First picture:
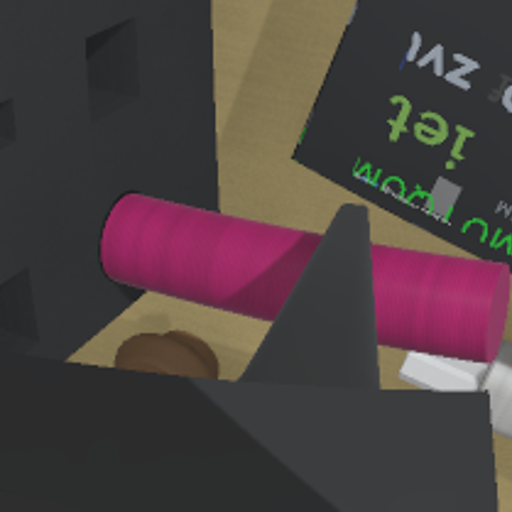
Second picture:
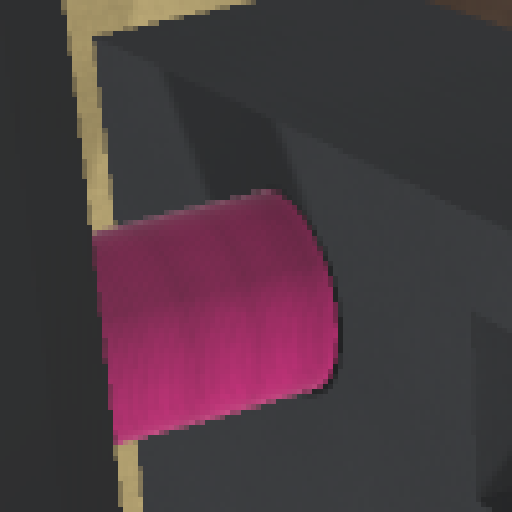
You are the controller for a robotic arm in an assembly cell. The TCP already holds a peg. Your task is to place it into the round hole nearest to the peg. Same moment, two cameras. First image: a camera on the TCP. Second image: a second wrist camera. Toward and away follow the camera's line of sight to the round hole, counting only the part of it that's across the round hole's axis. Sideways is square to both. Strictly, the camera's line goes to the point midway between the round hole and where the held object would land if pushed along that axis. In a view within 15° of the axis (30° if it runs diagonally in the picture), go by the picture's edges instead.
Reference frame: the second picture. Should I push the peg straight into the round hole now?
Yes. It's lined up and straight, so push it straight in.
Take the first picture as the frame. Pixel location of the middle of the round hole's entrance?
(126, 236)
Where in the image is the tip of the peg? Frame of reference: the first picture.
(127, 237)
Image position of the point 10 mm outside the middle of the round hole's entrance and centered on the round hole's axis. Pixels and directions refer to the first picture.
(181, 251)
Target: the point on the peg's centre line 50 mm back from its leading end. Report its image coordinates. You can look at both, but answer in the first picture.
(436, 304)
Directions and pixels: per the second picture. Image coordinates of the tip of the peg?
(285, 290)
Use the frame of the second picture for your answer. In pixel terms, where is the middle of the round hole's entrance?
(288, 291)
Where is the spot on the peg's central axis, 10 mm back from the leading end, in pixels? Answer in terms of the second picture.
(160, 323)
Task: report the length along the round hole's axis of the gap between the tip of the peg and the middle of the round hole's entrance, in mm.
0 mm
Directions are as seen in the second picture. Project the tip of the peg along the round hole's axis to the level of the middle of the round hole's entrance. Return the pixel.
(288, 290)
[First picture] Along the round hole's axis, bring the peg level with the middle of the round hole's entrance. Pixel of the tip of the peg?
(126, 237)
